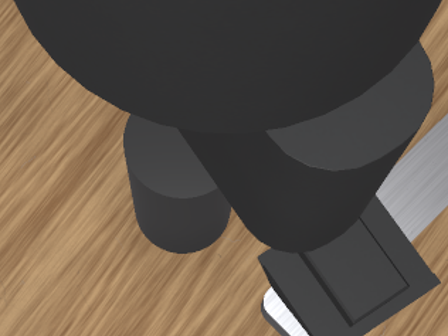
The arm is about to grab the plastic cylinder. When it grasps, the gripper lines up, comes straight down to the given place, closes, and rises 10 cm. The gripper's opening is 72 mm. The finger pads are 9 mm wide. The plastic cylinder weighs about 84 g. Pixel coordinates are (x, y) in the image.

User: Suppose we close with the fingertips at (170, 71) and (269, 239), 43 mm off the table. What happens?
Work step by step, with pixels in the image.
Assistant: Way in: clear.
The fingers overlap it by 40 mm from their tips.
Width at the pads: 33 mm
Once gripped, the pads press on it about 15° from head-on.
Weight: about 84 g
Center of mass: (182, 177), 16 mm horizontally from the middle of where it's gripped
The pads can hold that.
Answer: It's held firmly, and lifts cleanly.
